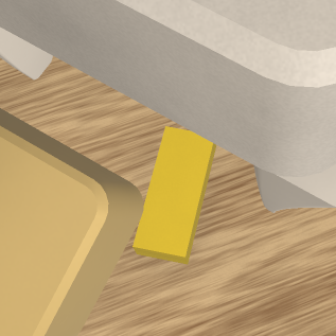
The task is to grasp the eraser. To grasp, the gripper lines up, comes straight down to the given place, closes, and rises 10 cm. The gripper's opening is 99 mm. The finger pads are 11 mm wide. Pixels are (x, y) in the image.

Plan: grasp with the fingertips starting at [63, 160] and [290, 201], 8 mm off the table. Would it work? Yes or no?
Yes
